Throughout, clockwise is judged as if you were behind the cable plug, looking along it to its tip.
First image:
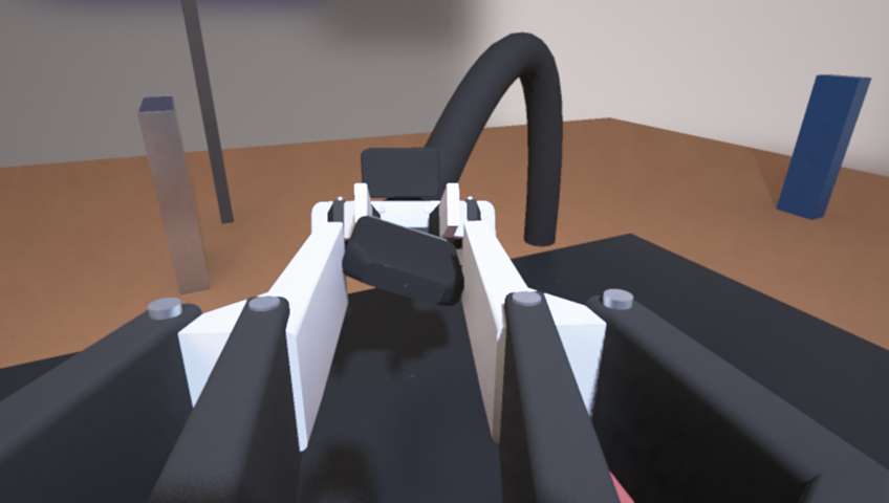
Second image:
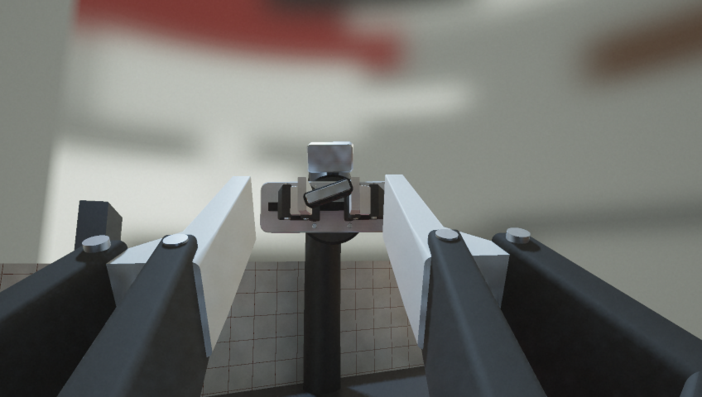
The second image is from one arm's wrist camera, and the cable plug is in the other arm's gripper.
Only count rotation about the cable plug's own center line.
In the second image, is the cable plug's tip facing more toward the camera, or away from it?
Toward
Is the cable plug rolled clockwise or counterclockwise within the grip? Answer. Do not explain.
Clockwise
